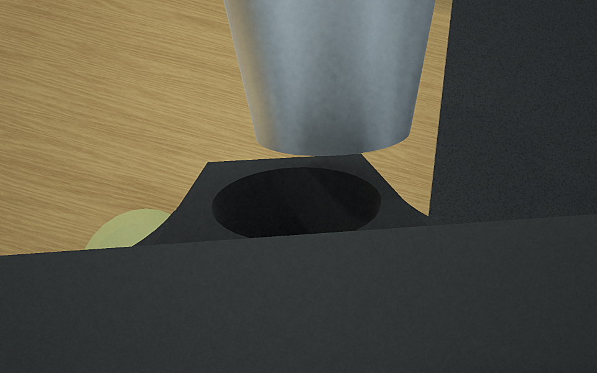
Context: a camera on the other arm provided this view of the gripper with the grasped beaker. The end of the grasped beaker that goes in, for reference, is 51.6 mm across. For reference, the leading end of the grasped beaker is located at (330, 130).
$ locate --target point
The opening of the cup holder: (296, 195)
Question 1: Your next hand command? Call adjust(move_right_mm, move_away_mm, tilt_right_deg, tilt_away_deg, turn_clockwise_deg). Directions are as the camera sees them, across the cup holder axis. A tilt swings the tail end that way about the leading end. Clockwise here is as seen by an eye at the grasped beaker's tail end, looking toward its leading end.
adjust(-11.9, -13.1, 2, 2, 0)
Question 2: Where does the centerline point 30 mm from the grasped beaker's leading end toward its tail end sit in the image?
(328, 32)
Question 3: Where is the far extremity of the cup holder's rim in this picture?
(299, 167)
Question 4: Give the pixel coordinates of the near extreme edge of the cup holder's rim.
(290, 242)
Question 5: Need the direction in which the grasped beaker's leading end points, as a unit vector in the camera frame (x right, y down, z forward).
[0.07, 0.90, 0.44]
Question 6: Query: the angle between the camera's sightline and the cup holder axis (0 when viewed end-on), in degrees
65°
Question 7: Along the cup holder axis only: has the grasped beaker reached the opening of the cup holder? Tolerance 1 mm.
no
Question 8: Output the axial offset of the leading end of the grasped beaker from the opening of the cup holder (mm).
18.5 mm
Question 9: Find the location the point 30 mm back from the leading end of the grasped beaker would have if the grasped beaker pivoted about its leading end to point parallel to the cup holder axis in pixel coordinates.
(331, 32)
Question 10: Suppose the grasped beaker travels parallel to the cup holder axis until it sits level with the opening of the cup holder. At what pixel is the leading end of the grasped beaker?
(330, 179)
